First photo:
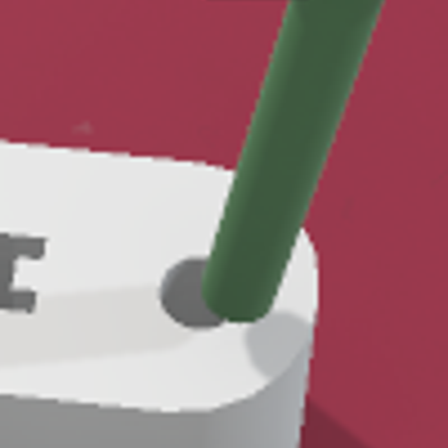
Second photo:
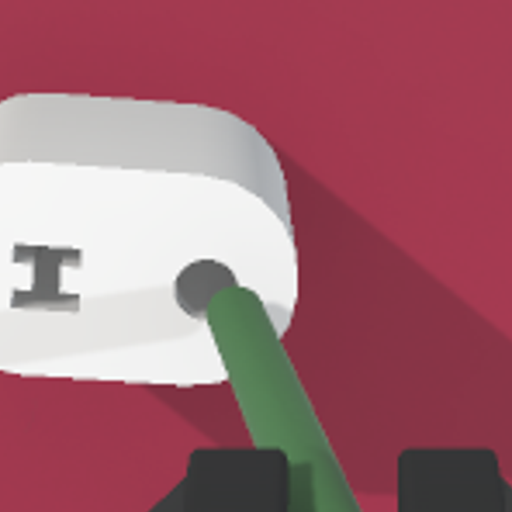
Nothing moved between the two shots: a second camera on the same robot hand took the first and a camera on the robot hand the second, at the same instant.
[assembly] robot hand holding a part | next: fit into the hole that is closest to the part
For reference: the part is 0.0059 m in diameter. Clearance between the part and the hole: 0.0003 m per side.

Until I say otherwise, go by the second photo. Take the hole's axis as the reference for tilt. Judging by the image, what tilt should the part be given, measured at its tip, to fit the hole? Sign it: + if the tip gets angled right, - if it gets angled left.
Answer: 7°

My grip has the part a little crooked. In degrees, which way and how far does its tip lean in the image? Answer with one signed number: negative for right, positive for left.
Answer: 7°

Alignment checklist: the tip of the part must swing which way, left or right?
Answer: right

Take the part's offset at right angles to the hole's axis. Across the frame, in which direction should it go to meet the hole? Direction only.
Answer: left

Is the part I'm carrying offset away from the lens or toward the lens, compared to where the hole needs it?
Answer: It's offset away from the lens.
